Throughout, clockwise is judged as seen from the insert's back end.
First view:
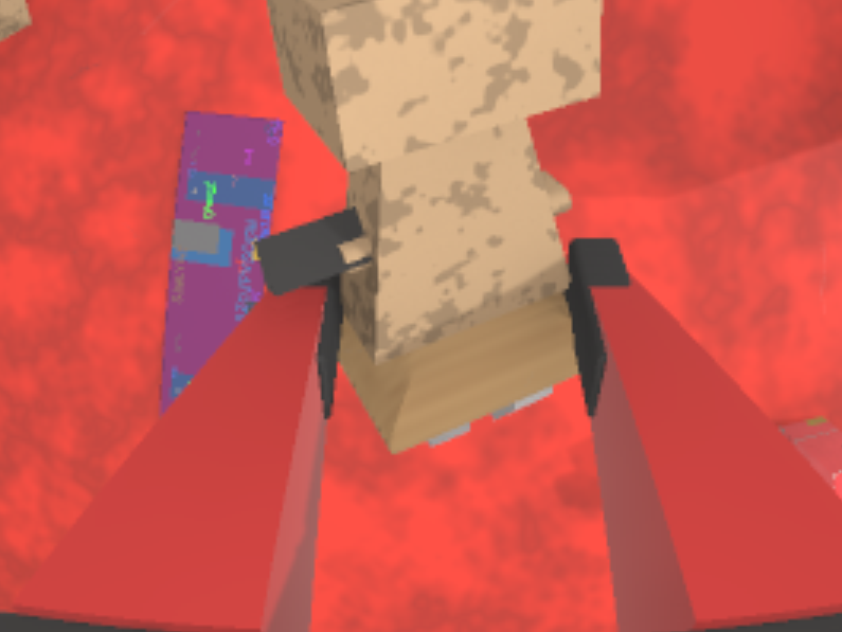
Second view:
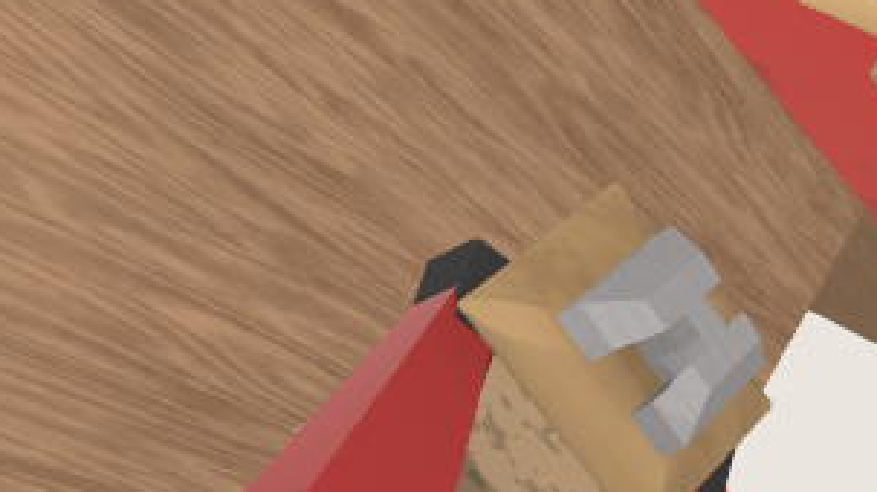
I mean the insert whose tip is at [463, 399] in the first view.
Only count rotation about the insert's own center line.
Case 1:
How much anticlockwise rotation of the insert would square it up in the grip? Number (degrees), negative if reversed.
-25.4
